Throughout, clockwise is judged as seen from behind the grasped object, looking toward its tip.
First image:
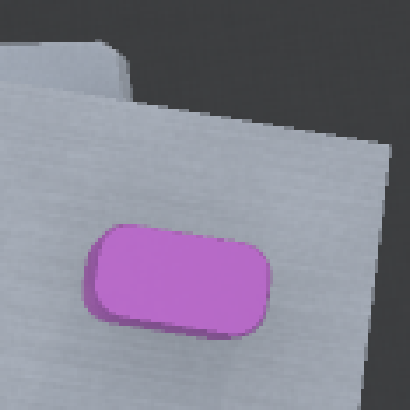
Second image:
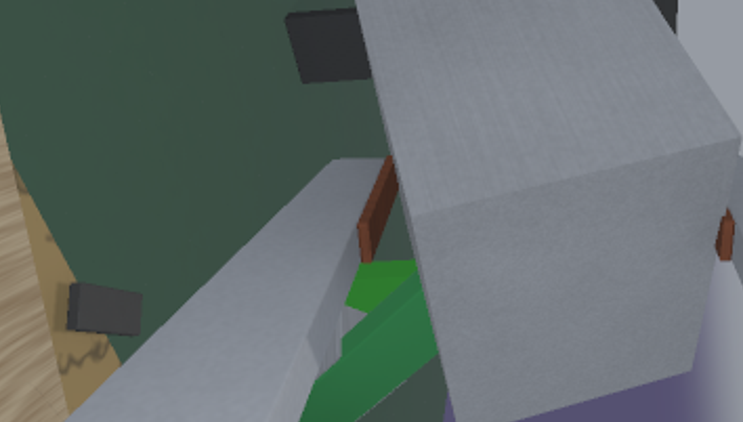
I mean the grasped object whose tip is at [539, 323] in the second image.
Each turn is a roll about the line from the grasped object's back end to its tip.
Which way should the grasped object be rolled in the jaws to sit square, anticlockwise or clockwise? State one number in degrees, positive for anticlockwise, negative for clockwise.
-16.5
